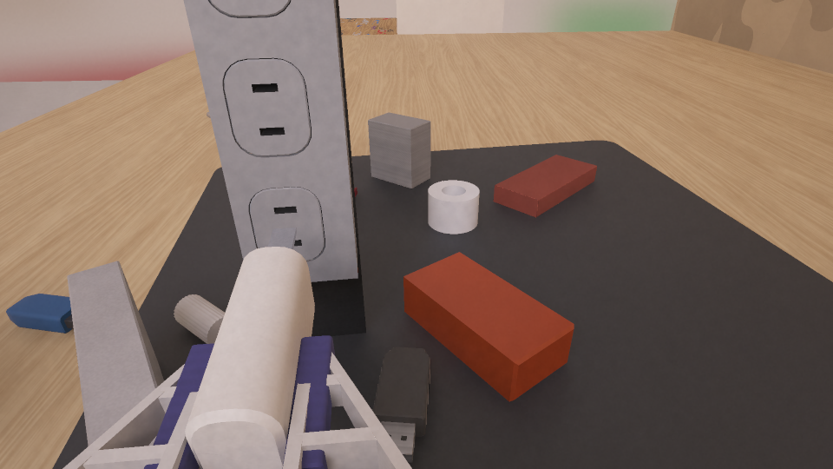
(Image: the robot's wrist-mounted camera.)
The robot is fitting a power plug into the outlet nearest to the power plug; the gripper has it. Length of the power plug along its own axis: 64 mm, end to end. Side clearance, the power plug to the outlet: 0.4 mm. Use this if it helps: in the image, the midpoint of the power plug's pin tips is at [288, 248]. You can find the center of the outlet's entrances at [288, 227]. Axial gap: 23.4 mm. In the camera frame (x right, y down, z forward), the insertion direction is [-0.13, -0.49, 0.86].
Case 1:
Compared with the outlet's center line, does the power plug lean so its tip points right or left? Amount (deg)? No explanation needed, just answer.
right, 0.8°

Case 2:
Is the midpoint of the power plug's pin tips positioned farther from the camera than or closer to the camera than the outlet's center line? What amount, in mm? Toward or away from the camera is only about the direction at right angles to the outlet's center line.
closer, 6.4 mm

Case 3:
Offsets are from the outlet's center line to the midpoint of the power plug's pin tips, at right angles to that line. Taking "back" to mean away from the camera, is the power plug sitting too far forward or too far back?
too far forward

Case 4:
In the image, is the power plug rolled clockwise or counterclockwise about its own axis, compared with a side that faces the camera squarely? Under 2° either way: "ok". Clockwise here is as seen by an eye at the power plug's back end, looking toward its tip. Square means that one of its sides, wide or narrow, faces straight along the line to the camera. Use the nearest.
counterclockwise

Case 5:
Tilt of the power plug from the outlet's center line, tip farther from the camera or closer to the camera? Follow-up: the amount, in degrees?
closer, 4.7°

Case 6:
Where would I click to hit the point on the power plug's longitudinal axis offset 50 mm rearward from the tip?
[256, 394]

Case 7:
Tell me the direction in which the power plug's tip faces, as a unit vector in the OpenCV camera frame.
[-0.09, -0.56, 0.82]

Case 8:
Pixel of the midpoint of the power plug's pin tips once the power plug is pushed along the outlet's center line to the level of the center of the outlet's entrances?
[295, 211]

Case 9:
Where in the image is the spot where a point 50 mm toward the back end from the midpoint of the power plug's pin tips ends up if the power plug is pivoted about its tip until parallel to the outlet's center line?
[263, 381]
